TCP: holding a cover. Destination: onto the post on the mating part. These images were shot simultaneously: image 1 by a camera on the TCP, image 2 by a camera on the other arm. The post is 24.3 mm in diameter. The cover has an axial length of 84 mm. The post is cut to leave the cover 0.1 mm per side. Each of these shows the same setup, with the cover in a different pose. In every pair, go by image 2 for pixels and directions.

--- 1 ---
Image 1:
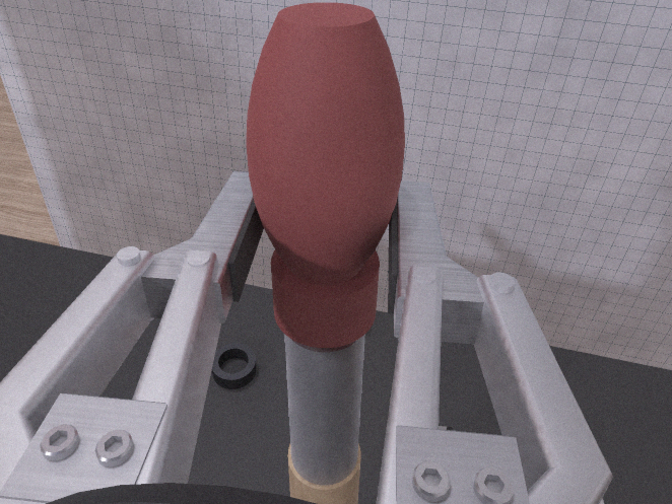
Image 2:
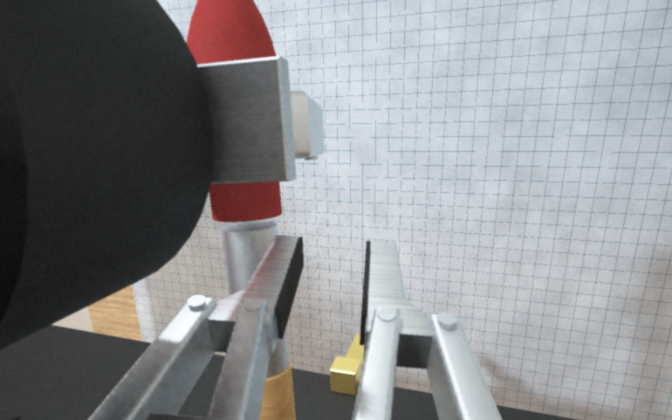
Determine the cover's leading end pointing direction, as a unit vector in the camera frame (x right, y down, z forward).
[0.05, 0.97, 0.25]

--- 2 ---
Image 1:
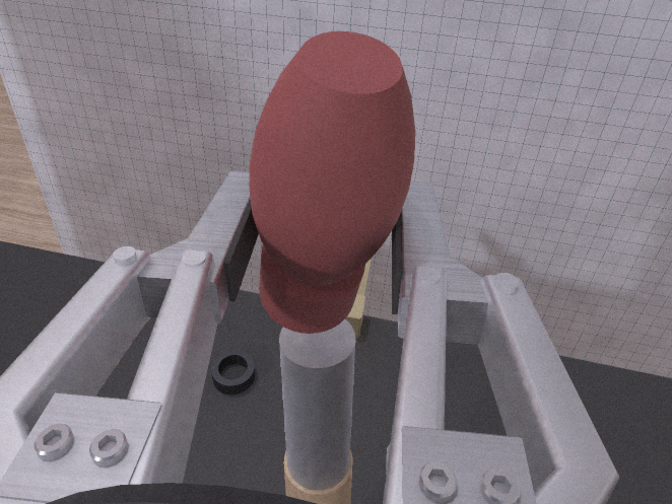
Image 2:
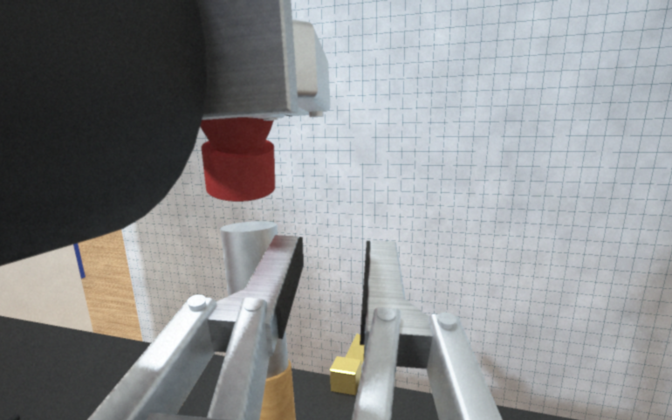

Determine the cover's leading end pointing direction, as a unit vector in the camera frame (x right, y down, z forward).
[-0.04, 0.85, 0.52]

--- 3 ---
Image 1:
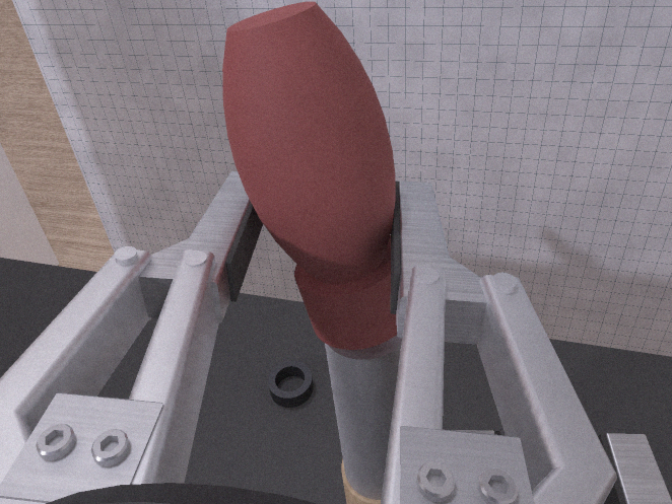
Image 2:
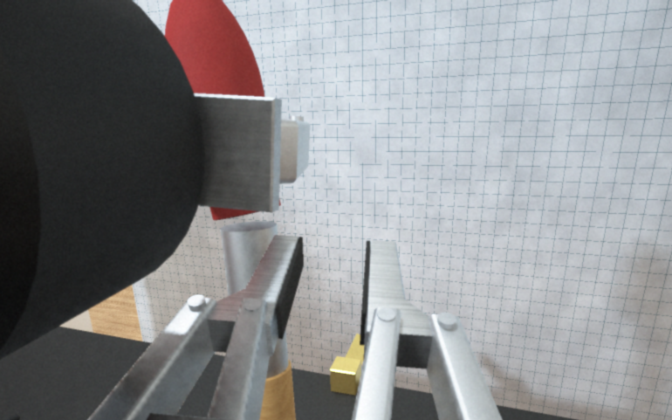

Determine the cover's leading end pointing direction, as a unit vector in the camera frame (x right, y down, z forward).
[0.21, 0.96, 0.19]

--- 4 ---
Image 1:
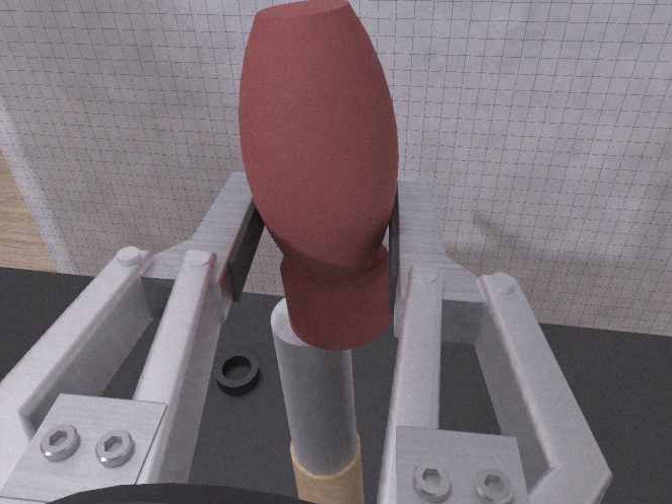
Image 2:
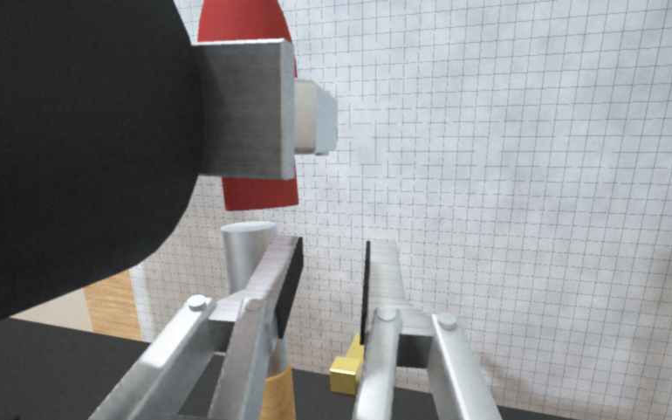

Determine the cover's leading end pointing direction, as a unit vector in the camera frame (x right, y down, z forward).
[0.08, 0.98, 0.16]

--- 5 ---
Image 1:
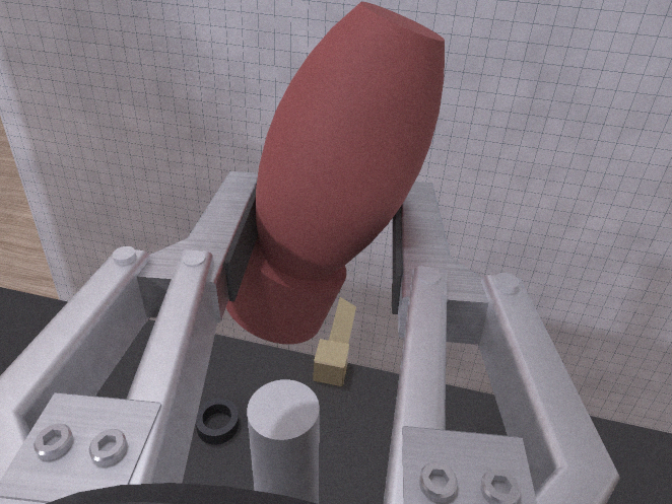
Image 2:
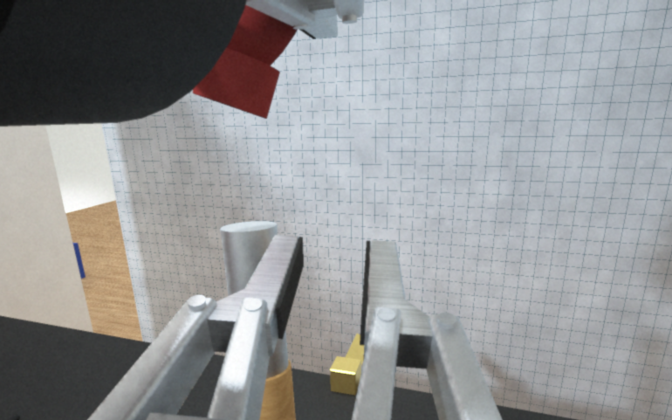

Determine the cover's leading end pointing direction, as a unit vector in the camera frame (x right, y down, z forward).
[-0.32, 0.92, 0.25]
